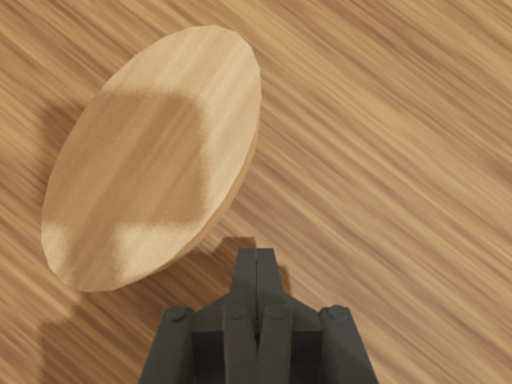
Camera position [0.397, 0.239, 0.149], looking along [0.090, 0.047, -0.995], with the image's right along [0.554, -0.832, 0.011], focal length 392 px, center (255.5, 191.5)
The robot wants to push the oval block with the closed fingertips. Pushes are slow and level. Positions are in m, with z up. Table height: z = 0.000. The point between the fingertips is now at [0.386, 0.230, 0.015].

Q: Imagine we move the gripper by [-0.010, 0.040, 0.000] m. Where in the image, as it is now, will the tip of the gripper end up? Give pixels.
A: [141, 234]

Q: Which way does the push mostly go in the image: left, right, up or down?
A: left

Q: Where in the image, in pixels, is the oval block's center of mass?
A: [164, 162]

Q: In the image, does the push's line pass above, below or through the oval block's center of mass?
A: Below it

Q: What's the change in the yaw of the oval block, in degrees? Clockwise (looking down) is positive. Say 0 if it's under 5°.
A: 30
